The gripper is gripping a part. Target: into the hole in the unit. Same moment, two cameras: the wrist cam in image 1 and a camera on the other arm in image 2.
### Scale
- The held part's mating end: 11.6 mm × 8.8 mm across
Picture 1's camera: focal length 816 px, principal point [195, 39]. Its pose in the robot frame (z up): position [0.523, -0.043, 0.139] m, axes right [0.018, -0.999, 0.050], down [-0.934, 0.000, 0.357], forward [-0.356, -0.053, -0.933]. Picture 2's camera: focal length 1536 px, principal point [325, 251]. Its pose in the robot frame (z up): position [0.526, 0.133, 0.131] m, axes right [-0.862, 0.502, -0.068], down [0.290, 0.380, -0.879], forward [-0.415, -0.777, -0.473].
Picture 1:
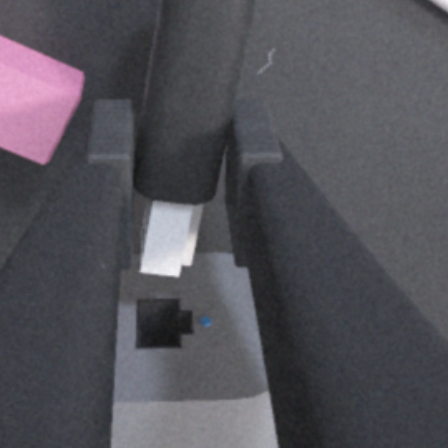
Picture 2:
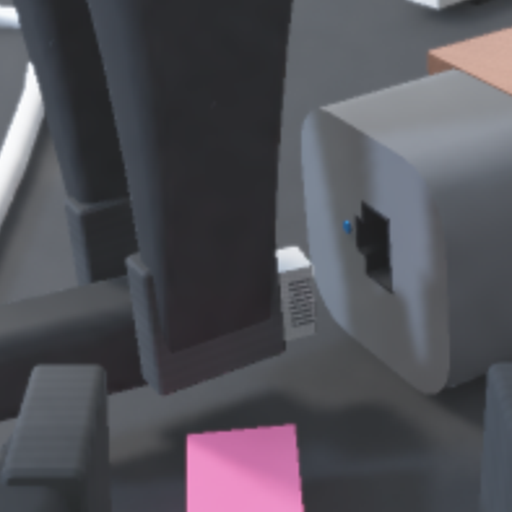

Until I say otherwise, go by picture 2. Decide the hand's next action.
Swing the part's rear end 5° down in the image and 7° towards the camera, pivoting on its tip. Move the part 2.6 mm up in the image and 1.8 mm towards the camera. Then guide it straight in.
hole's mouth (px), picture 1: [158, 322]
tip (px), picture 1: [159, 254]
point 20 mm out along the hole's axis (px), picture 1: [158, 227]
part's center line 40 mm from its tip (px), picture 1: [198, 47]
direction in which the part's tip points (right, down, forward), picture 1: [-0.17, 0.92, 0.36]
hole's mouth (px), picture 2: [377, 247]
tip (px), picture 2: [307, 289]
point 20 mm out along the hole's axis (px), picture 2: [260, 286]
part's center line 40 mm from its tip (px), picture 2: [42, 352]
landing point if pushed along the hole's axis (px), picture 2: [377, 265]
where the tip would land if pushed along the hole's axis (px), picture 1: [158, 311]
